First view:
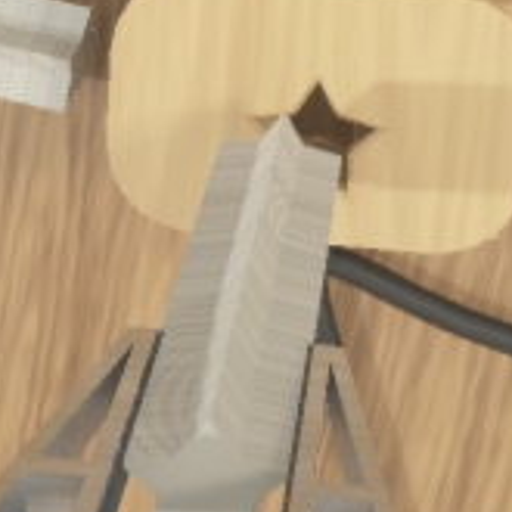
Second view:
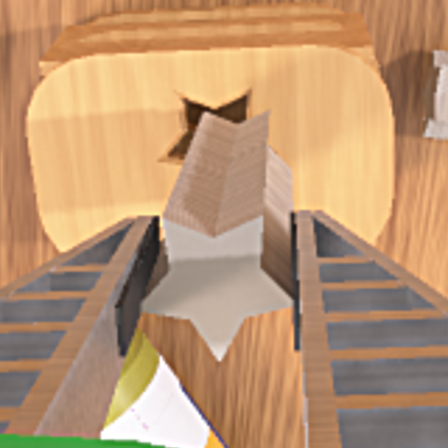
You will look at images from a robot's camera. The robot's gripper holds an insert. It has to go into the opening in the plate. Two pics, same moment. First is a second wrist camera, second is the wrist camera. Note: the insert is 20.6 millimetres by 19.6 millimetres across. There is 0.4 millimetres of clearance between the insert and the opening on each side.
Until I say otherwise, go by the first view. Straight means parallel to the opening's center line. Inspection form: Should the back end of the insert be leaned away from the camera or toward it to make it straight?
The back end should be leaned 8° toward the camera.
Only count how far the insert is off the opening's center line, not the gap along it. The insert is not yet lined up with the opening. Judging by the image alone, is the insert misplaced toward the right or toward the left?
Toward the left
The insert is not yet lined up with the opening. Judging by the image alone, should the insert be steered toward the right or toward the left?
Toward the right
